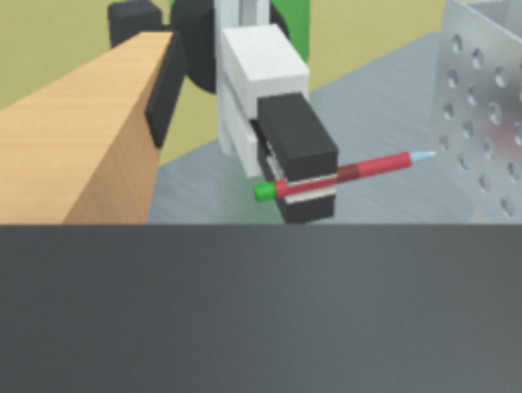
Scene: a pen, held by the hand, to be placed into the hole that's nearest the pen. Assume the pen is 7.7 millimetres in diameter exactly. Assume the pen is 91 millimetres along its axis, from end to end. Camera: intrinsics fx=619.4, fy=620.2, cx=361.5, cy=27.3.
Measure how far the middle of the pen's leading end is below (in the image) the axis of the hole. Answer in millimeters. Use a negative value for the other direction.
4.4
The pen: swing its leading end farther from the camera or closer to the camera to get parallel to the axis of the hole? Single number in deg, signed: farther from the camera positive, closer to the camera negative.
1
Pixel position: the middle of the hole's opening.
[444, 142]
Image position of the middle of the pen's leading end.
[435, 153]
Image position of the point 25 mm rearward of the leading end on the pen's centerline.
[390, 163]
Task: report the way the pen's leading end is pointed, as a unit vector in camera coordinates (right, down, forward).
[0.92, -0.13, 0.37]
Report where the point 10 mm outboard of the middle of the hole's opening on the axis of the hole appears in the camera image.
[426, 145]
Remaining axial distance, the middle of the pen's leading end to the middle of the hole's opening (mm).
5.0 mm
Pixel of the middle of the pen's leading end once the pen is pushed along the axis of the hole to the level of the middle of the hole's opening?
[444, 151]
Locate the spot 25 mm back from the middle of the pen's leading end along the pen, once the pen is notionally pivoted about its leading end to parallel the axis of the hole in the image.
[390, 161]
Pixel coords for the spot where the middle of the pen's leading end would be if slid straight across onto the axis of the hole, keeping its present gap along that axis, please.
[435, 143]
